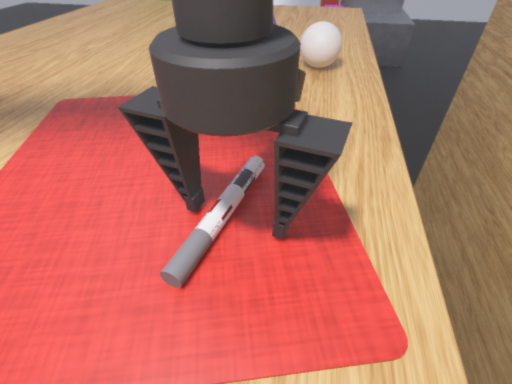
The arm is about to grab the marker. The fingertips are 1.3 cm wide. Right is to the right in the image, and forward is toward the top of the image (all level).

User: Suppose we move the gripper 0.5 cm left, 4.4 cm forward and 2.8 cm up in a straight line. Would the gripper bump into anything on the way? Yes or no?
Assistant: No
